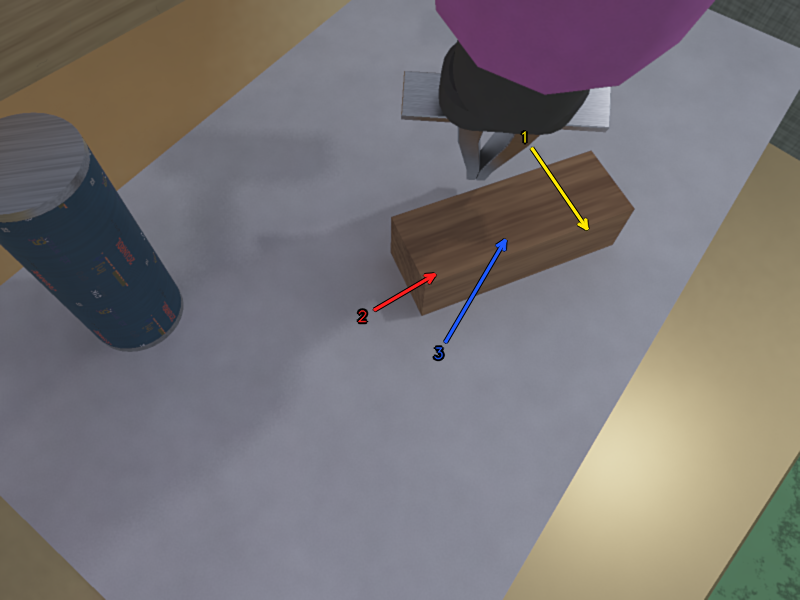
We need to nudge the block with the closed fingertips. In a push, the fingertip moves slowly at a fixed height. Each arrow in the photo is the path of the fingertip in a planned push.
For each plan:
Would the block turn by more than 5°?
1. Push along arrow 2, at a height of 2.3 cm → No.
